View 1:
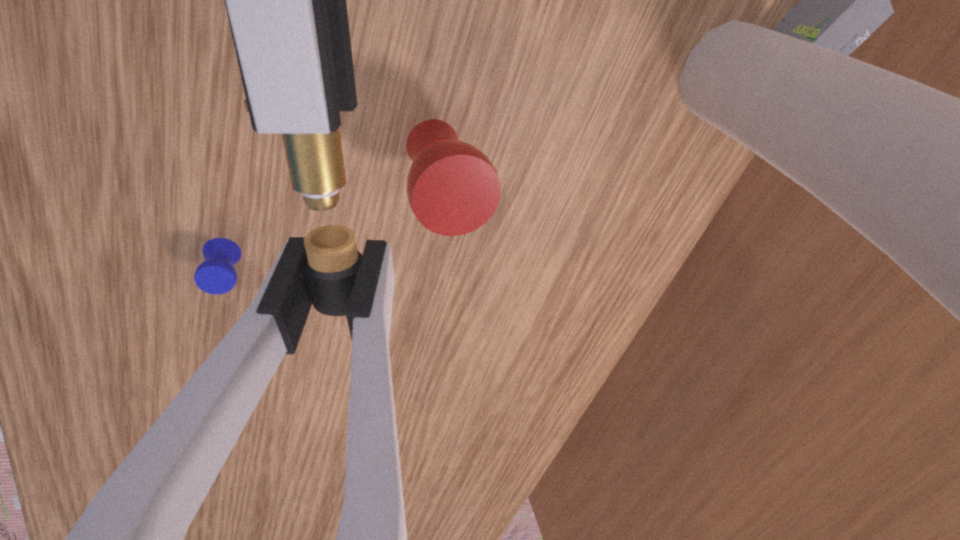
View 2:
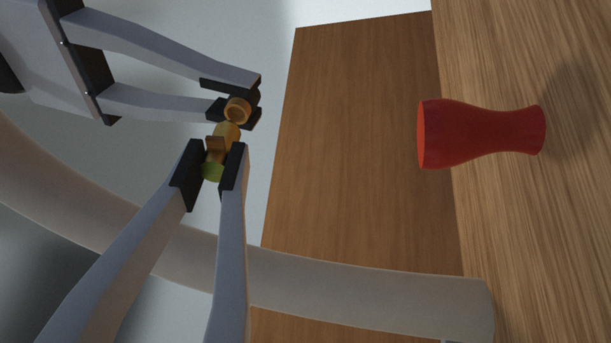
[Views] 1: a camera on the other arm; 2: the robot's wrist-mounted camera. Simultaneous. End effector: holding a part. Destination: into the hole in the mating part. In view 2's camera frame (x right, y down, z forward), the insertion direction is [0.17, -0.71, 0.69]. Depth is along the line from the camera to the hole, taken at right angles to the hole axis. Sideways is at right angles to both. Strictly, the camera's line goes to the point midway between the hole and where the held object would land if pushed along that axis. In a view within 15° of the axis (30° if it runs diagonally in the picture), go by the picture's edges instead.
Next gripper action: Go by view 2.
Swing the part's tail end 6° left and 4° farther from the camera, pivoting on its leading end. Shift the part 0.6 mm farther from the camera. Then slide it straight in.
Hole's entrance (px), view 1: (329, 238)
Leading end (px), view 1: (322, 205)
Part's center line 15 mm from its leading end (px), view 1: (314, 151)
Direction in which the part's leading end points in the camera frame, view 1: [-0.01, 0.86, 0.51]
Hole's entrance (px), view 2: (235, 114)
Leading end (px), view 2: (230, 125)
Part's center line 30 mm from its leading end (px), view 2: (217, 163)
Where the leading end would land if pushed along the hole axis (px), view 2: (236, 114)
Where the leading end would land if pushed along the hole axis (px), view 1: (328, 237)
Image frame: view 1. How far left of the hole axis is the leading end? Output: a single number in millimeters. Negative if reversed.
0.3
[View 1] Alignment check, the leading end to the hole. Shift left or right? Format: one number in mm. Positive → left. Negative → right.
-0.3
